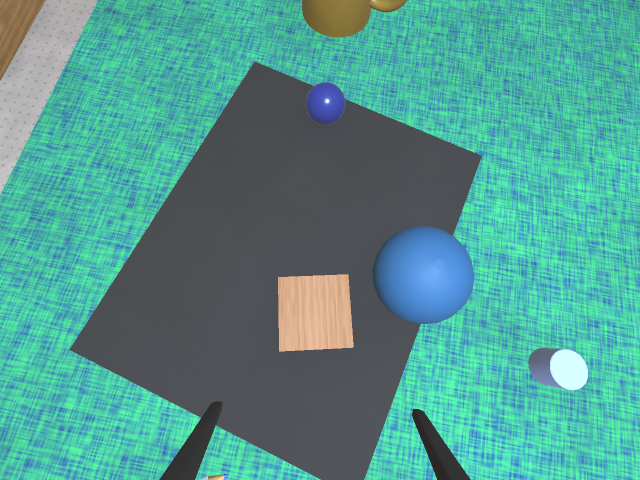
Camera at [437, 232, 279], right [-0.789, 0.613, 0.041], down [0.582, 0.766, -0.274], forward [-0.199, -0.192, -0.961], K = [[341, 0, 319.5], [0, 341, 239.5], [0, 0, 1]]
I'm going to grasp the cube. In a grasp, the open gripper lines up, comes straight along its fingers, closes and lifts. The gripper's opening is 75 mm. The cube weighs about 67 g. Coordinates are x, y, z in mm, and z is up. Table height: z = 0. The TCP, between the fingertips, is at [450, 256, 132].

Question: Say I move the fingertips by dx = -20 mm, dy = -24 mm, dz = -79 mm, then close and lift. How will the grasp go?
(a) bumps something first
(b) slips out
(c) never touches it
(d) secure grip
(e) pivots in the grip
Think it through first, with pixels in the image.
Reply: Open fingertips: [256, 327] and [373, 332]
Their height above the table: 53 mm
Way in: clear.
Between the pads: nothing. They close 4 mm short of it.
Answer: c
